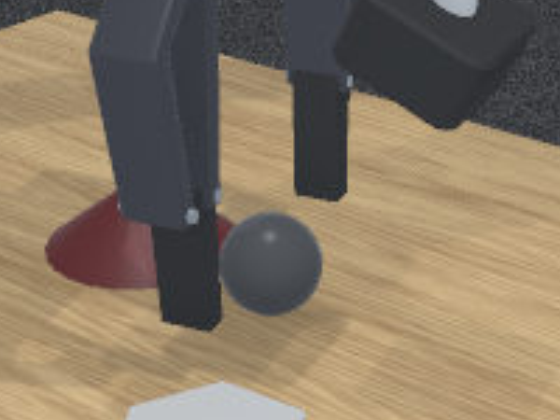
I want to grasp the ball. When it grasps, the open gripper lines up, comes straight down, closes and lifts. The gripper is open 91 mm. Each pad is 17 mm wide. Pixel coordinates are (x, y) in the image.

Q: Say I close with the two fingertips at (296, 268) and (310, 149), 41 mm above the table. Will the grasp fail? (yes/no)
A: yes
